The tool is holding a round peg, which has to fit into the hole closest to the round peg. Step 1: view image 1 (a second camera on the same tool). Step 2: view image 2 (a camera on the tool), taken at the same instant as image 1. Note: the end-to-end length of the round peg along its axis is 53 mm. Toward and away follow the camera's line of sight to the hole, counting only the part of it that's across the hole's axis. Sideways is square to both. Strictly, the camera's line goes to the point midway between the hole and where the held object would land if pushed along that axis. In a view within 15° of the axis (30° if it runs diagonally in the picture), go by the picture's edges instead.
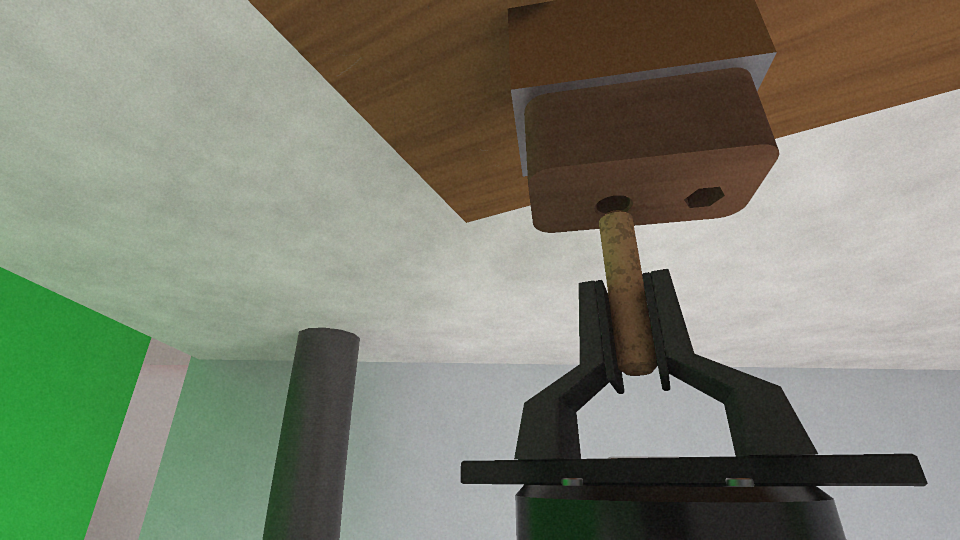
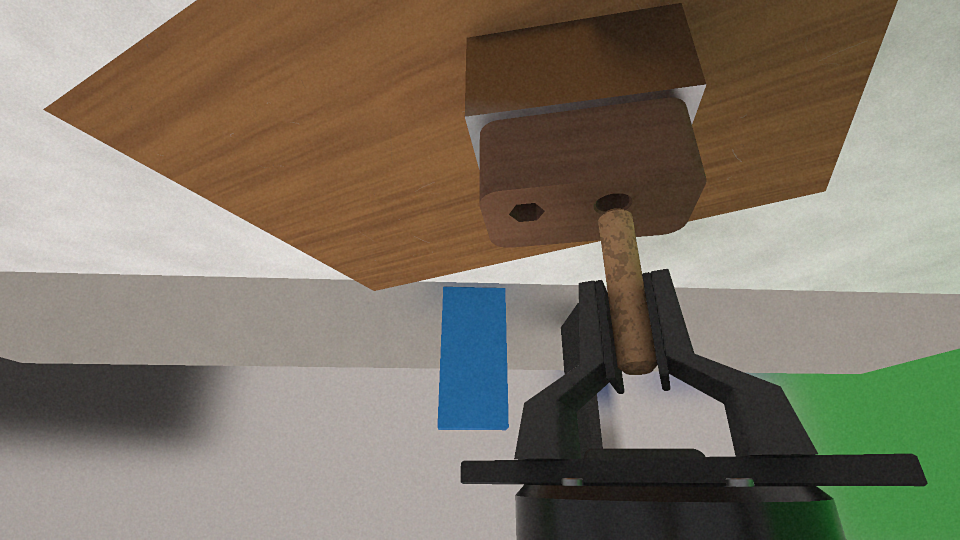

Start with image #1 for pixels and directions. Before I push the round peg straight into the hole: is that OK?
Yes. It's lined up and straight, so slide it straight in.
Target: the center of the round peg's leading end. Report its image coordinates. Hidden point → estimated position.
[614, 216]
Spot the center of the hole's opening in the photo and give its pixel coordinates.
[613, 206]
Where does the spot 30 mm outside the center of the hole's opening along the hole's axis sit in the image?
[625, 287]
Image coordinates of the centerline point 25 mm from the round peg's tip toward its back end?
[625, 284]
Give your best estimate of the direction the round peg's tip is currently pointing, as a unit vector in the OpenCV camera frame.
[0.00, -0.91, 0.42]
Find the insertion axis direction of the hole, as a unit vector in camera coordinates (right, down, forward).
[0.00, -0.91, 0.42]
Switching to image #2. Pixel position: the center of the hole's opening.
[612, 204]
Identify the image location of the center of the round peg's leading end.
[614, 214]
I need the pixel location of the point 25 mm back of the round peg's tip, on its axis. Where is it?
[624, 282]
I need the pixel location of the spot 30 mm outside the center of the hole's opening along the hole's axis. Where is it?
[625, 286]
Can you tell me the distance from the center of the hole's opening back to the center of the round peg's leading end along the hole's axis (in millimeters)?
4
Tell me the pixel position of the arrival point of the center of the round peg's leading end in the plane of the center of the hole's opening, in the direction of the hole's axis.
[612, 204]
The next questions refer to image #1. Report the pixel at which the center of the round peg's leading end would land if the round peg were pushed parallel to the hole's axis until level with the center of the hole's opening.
[613, 206]
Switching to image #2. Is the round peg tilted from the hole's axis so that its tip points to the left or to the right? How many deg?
0°
